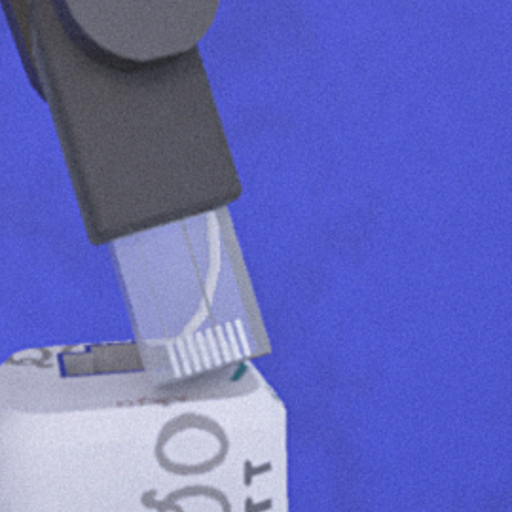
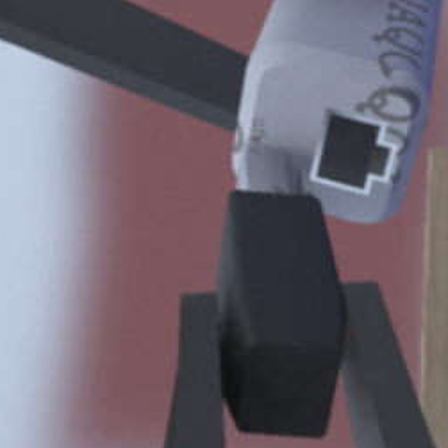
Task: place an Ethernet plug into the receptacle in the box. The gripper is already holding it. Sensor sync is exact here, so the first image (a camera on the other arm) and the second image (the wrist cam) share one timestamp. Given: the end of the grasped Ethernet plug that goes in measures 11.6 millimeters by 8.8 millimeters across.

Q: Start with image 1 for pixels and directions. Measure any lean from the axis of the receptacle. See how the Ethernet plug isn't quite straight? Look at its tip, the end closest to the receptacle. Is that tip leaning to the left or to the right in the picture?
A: Right
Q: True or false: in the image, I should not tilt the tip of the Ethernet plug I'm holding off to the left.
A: False
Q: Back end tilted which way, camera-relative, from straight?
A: Away from the camera.
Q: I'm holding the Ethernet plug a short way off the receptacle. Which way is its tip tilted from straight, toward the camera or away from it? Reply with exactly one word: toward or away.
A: toward
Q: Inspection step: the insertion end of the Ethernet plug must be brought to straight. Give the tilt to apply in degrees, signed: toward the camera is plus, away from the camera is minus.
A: -13.4°
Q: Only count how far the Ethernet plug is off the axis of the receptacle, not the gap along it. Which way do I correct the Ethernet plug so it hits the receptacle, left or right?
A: left
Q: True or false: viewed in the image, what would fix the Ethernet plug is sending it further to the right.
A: False
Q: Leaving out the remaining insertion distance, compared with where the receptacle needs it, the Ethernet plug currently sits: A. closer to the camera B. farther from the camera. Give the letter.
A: A
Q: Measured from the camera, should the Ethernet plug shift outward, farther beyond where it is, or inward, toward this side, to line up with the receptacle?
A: Outward
